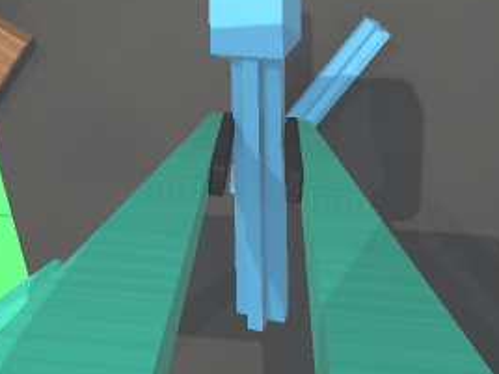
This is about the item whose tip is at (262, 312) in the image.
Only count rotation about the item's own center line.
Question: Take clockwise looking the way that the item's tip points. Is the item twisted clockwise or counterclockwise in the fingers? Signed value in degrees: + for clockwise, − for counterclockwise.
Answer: 15.7
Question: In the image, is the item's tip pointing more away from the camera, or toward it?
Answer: Away
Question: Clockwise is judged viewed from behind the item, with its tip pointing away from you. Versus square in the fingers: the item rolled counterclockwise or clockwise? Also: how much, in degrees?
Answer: Clockwise, 15.7°
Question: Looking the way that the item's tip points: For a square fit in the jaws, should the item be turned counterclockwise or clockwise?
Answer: Counterclockwise
